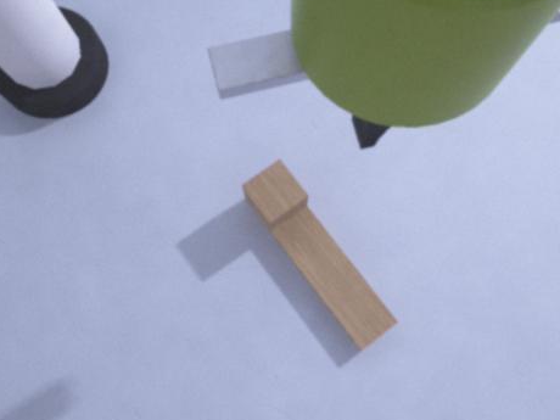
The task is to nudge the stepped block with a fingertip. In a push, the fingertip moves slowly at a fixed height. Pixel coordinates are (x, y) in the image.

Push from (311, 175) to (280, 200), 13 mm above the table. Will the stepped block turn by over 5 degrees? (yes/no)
yes

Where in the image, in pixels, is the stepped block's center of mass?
(304, 238)

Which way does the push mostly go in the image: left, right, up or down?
left
